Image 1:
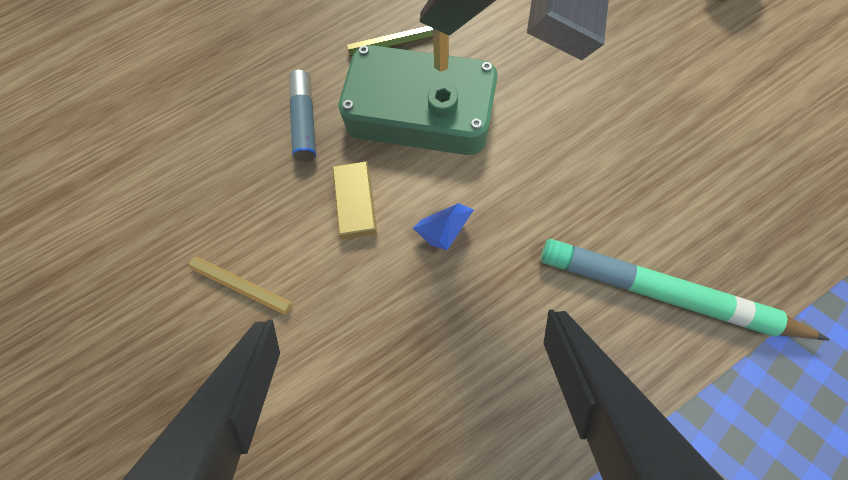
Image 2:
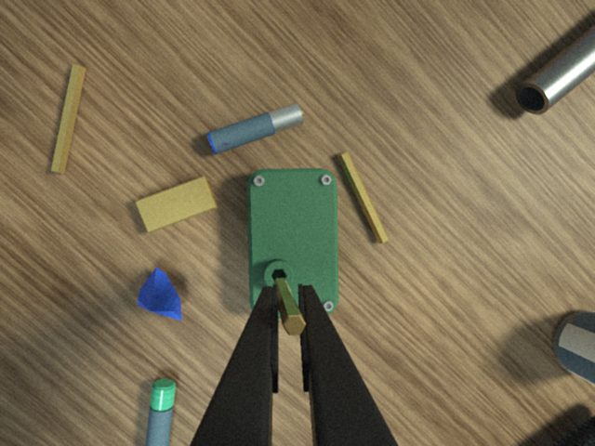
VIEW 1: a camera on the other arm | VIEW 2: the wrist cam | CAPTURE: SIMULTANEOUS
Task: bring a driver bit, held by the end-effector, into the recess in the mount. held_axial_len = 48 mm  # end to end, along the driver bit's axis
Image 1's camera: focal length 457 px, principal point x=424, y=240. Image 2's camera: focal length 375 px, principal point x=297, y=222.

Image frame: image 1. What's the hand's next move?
Move the driver bit 1 mm to the right. Then push it straight in.
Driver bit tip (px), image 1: x=441, y=66
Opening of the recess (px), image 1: x=442, y=95
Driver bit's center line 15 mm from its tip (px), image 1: x=441, y=36
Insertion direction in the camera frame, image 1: [0.04, 0.32, 0.95]
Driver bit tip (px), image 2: x=280, y=284
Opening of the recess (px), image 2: x=278, y=276
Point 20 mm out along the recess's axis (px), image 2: x=281, y=286
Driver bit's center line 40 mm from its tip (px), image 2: x=291, y=315
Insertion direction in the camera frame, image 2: [-0.11, -0.06, 0.99]
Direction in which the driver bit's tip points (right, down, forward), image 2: [-0.12, -0.05, 0.99]
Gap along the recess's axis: 19 mm
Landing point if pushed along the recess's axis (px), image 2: x=277, y=275
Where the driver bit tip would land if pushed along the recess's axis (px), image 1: x=441, y=96

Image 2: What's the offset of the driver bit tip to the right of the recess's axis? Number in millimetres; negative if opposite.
-1

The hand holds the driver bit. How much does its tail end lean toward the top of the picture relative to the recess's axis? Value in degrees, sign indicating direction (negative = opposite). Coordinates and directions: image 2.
0
